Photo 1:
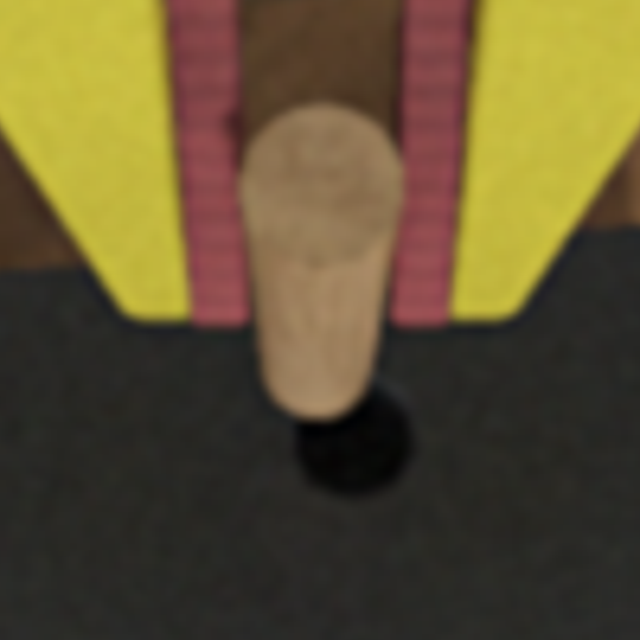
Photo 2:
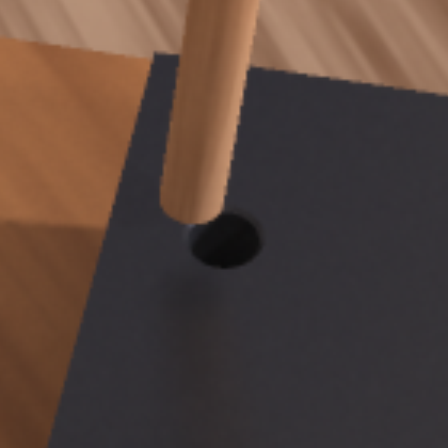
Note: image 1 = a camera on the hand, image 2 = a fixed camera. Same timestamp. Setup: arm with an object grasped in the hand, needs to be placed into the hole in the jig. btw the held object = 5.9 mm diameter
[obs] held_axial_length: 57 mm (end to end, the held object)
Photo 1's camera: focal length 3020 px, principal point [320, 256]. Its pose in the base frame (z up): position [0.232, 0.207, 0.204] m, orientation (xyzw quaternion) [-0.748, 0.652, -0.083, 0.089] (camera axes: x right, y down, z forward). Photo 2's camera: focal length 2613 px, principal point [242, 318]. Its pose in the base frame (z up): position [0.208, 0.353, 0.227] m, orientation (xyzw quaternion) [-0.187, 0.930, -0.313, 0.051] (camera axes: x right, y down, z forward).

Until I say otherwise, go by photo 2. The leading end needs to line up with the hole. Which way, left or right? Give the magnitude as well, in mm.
3.1 mm right

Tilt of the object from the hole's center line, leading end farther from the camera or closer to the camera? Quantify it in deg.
1° farther

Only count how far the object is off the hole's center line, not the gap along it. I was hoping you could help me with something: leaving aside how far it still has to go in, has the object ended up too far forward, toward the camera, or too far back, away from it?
forward

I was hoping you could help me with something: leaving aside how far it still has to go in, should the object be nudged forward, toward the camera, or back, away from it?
back
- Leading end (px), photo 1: [316, 362]
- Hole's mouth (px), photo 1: [352, 433]
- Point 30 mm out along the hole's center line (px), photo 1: [363, 316]
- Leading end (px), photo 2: [191, 198]
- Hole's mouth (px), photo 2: [223, 236]
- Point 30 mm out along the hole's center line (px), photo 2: [229, 16]
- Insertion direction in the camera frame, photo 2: [-0.02, 0.60, 0.80]
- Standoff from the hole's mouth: 7.2 mm
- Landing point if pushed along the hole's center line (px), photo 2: [190, 247]
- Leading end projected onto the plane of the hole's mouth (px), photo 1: [315, 388]
